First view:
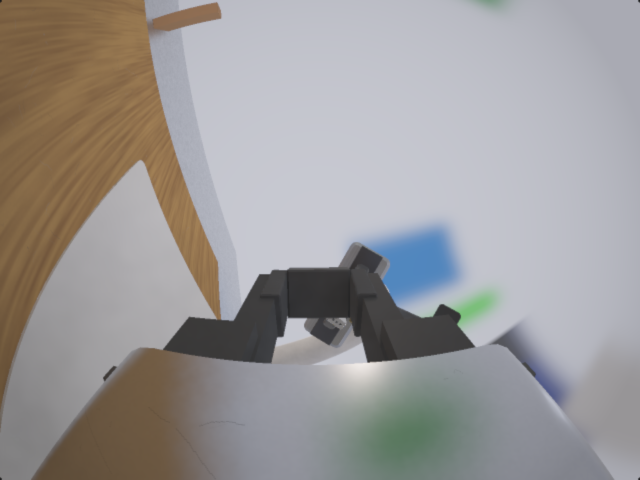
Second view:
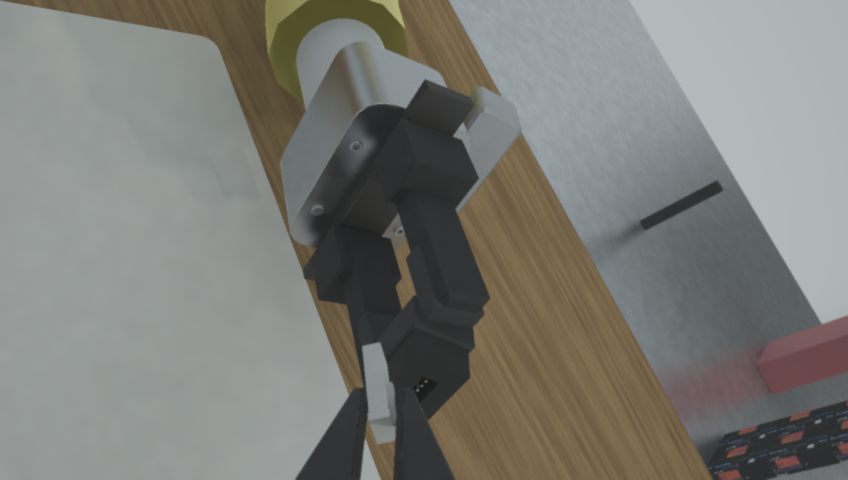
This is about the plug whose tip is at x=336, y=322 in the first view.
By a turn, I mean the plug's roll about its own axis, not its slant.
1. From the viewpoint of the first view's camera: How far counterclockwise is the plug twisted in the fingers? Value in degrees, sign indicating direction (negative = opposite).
-8
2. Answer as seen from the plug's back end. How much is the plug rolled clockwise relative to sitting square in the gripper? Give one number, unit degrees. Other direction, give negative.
-8
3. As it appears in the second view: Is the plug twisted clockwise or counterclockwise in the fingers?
Counterclockwise
